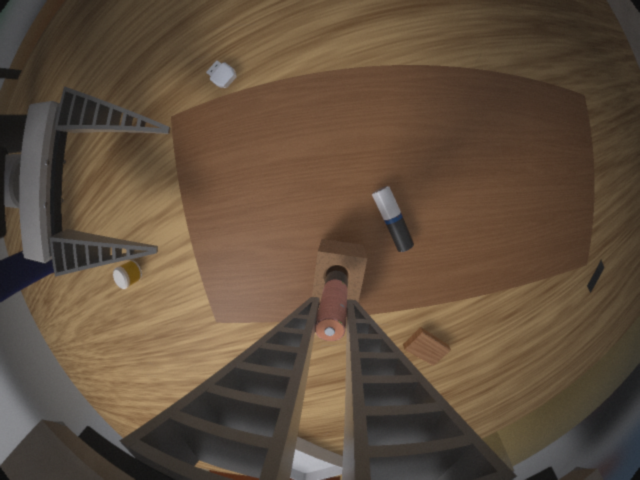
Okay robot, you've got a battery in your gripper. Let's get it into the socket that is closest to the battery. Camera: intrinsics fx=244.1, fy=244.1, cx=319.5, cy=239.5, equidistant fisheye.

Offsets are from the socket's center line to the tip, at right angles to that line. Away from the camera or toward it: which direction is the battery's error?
Toward the camera.

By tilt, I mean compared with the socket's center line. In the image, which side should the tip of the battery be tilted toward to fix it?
Left

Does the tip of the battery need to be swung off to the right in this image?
No.

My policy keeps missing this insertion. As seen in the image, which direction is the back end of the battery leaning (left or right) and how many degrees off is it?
Left, 2 degrees

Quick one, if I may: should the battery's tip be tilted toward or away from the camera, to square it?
Away

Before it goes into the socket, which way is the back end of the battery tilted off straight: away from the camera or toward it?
The back end is tilted 3° away from the camera.

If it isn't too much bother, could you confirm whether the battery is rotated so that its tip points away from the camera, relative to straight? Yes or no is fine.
No
